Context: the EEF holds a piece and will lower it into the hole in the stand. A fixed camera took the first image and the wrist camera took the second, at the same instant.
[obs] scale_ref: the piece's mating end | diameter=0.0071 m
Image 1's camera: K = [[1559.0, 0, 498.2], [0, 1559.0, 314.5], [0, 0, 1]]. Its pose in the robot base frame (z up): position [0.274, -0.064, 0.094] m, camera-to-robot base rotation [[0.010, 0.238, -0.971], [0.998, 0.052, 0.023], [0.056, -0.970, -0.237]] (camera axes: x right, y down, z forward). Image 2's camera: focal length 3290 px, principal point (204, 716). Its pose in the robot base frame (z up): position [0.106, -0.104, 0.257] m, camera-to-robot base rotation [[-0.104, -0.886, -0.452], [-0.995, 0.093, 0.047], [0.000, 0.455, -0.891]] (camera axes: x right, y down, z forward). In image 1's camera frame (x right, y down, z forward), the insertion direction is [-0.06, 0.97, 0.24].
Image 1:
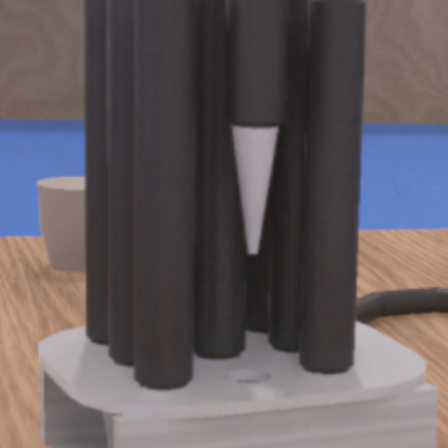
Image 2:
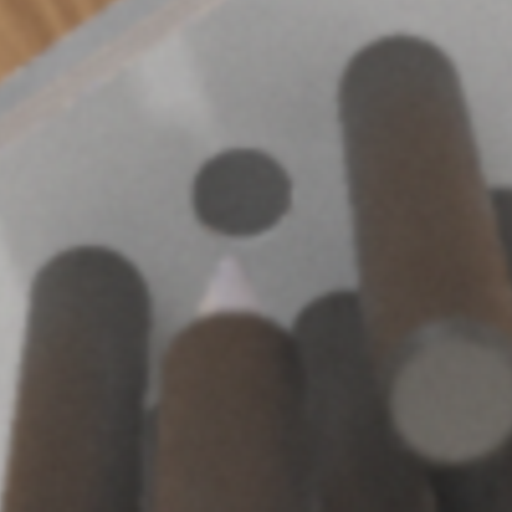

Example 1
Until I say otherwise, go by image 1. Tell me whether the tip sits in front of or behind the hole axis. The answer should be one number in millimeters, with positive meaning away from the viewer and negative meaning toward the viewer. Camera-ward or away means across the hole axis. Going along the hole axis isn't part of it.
-2.1

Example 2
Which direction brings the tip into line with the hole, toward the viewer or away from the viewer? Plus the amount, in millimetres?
Away, 2.1 mm
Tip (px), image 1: (252, 253)
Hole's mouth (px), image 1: (247, 376)
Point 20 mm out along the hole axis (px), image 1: (249, 255)
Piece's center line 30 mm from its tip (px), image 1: (256, 61)
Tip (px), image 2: (231, 265)
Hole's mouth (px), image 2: (242, 197)
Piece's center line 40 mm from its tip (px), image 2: (235, 497)
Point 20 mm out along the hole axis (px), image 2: (245, 288)
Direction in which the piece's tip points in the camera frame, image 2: [0.00, -0.45, 0.89]
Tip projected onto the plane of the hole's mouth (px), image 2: (229, 172)
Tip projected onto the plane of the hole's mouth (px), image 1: (250, 379)
